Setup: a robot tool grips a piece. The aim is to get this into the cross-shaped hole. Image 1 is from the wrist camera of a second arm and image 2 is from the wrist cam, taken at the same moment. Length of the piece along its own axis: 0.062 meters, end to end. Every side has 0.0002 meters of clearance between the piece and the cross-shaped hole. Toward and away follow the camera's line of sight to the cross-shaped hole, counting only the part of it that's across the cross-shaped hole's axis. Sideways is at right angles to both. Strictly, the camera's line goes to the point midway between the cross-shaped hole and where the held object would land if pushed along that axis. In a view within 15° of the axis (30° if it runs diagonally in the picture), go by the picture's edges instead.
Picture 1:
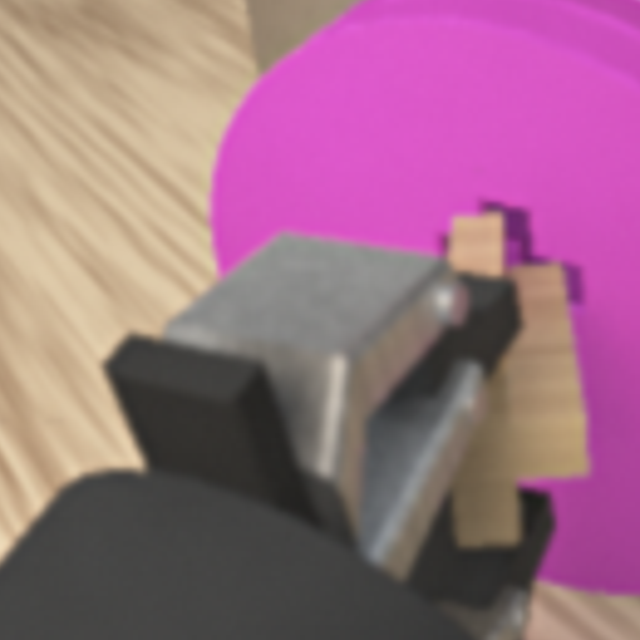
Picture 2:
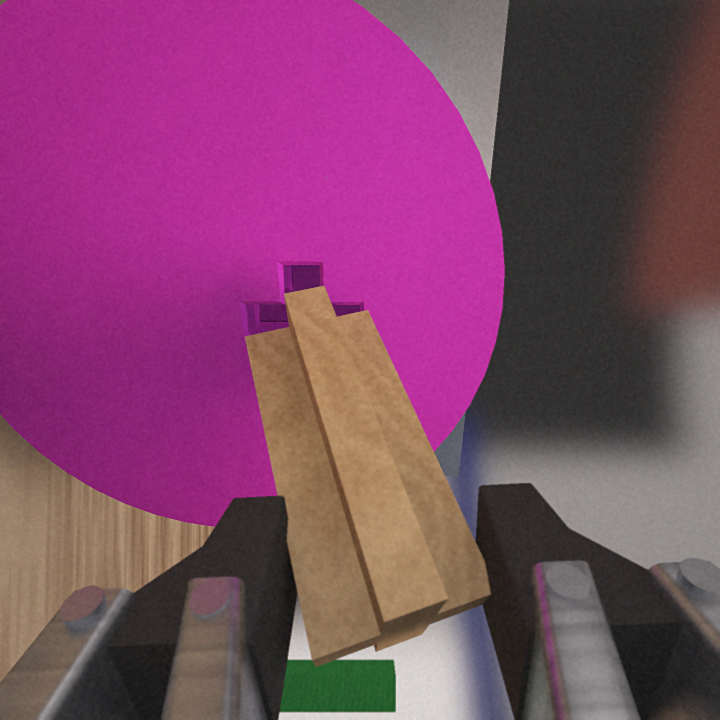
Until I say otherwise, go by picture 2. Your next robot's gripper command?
Tilt the piece's rear end 26 degrees left and 21 degrees closer to the camera, pivoting on its tip. Turn it 4 degrees clockwise, as seen from its rear end. Move the piece 2.5 mm left and 1.0 mm farther from the camera. Then push it straight in.
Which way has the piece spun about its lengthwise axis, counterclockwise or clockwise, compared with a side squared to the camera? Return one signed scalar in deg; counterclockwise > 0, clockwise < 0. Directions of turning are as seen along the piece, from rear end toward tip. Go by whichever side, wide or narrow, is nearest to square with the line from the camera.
-8
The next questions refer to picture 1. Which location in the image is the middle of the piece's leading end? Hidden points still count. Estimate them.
[483, 291]
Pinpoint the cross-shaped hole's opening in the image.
[509, 272]
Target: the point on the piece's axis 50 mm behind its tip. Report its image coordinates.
[480, 413]
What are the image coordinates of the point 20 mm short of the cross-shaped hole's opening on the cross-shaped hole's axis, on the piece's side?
[458, 336]
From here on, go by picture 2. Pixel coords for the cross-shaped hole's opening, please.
[303, 322]
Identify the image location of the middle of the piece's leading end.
[309, 335]
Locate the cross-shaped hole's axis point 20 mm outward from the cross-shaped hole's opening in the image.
[292, 351]
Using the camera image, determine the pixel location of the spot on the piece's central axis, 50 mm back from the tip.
[379, 548]
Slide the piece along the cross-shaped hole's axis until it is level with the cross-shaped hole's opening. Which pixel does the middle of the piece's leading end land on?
[313, 322]
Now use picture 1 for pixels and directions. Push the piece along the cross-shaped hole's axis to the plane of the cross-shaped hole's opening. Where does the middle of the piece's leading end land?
[508, 260]
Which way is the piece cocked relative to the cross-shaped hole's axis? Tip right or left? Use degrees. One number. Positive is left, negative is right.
12
